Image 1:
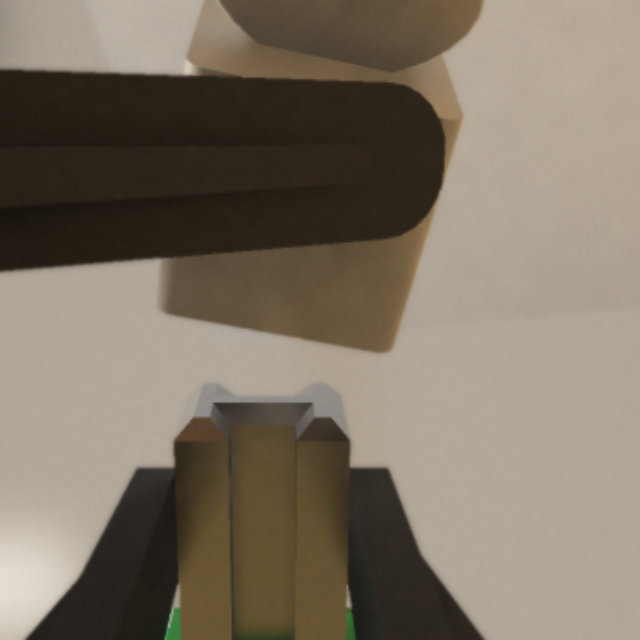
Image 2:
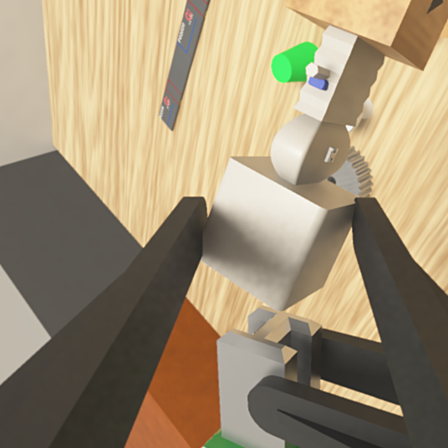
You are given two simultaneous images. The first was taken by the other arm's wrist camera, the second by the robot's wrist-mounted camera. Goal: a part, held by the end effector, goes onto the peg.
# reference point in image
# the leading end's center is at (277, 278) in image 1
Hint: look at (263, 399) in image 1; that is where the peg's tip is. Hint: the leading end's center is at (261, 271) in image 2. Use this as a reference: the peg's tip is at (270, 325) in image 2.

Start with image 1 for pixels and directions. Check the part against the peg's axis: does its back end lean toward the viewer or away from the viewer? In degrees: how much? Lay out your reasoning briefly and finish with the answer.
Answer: If it were straight, the part would be seen about 82° from end-on
It's seen about 63° from end-on
Its back end leans 82 - 63 = 19° toward the viewer, so its leading end points away from the viewer
Answer: Toward, 19°
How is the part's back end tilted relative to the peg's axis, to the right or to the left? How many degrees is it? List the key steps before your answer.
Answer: Leading end at (277, 278)
20 mm back along its center line: (315, 97)
If it were straight, that would be at (276, 83)
The difference has a component of 37.3 px to the right
At about 9.85 px/mm, that's 37.3 / 9.85 = 3.8 mm
Its back end leans asin(3.8 / 20) = 11° that way, so its leading end points to the left
Answer: Right, 11°
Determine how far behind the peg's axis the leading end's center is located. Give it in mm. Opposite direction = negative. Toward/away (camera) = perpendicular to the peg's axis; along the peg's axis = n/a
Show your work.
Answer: Image 1: leading end at (277, 278), peg at (263, 399)
Image 2: leading end at (261, 271), peg at (270, 325)
Let g be the gap along the axis, d the offset away from image 1's camera, and s the offset to the right in image 1
s ≈ 1.6 mm
In image 1 it looks 13.3 mm out along the axis: 0.97 g + 0.26 d = 13.3
In image 2 it looks -2.1 mm across the axis (right is positive): -0.86 d + 0.52 s = -2.1
Solving: g = 12.8 mm, d = 3.4 mm
Answer: 3.4
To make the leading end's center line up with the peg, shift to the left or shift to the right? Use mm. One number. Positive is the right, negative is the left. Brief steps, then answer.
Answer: Leading end at (277, 278), peg at (263, 399)
Gap along the axis ≈ 12.8 mm
Pushed straight on, it lands at (277, 391)
Its miss has a component of 14.1 px to the right
Scale that way ≈ 8.78 px/mm
Offset = 14.1 / 8.78 = 1.6 mm
Answer: -1.6
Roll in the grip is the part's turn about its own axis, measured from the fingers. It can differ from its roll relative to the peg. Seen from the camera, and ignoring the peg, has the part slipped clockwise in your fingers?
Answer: Yes
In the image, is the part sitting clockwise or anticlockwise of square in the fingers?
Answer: clockwise
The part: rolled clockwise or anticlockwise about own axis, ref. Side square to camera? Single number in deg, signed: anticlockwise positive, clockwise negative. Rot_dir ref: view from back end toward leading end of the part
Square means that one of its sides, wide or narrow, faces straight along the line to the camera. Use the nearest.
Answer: 4
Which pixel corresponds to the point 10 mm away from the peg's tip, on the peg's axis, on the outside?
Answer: (262, 309)
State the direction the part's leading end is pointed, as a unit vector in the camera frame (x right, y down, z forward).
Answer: [-0.19, 0.76, 0.62]
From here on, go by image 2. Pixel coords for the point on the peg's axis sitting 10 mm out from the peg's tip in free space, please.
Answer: (270, 288)
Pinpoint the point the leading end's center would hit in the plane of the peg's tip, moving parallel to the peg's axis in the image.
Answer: (262, 318)
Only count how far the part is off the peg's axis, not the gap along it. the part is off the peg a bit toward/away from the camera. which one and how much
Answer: away, 3.1 mm
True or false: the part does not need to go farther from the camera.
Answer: True
